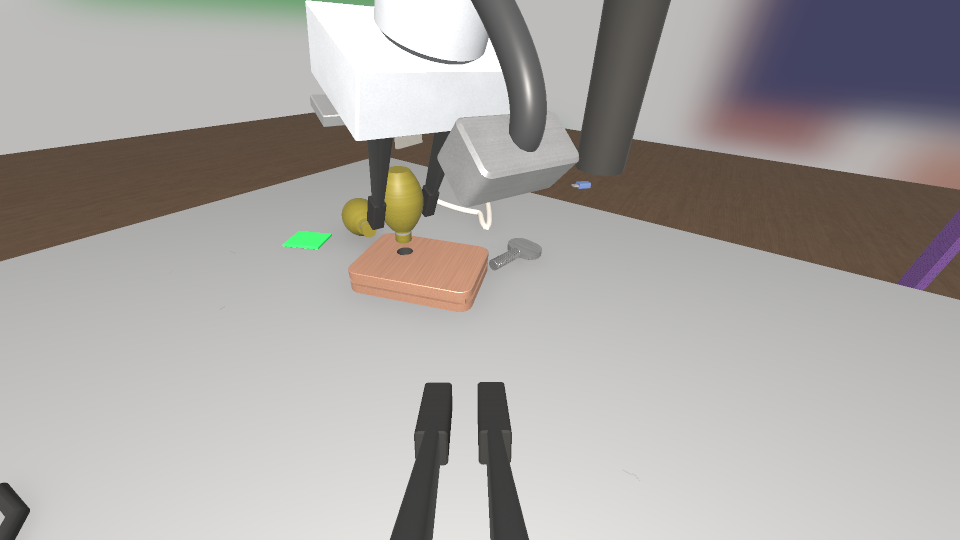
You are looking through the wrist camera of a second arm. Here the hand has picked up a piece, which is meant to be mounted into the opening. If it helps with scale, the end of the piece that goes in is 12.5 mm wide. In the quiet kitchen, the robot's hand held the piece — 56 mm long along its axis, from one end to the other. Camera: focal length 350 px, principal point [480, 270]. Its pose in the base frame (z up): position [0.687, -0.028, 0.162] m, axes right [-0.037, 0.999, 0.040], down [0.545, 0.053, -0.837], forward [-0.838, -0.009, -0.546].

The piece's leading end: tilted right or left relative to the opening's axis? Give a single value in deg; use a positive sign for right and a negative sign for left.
0
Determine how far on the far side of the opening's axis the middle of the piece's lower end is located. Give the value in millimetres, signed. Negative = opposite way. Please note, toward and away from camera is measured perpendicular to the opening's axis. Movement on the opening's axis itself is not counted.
0
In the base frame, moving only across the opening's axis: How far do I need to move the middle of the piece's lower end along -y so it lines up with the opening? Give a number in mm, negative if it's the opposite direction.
0
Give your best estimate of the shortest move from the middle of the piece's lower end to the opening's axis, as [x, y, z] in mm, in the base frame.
[0.0, 0.0, 0.0]
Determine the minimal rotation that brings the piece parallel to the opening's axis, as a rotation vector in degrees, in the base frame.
[0, 0, 0]
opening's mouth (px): [404, 251]
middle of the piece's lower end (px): [403, 239]
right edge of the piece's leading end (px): [411, 239]
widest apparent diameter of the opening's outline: 16 px
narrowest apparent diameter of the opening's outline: 8 px
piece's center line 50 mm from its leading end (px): [398, 178]
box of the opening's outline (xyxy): [396, 247, 412, 255]
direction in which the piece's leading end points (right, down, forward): [-0.04, 0.84, 0.55]
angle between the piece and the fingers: 24°
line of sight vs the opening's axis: 60°
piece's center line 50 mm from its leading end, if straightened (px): [398, 178]
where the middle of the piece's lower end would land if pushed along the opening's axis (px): [404, 251]
